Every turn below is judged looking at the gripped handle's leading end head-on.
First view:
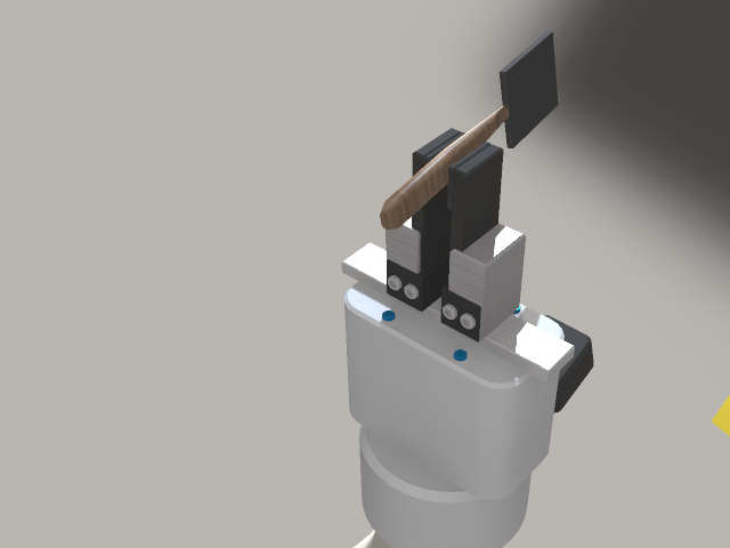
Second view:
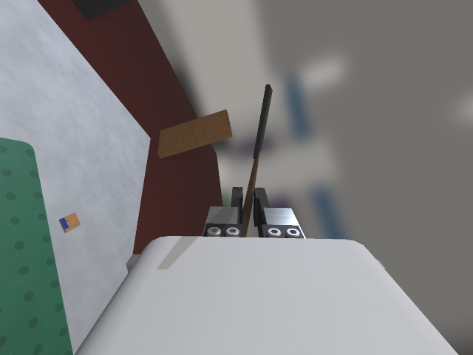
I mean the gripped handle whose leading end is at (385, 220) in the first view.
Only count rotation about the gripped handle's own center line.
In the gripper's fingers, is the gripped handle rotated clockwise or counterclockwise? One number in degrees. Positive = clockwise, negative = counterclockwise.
-10

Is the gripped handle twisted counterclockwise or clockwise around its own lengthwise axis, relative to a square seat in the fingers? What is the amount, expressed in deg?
counterclockwise, 10°
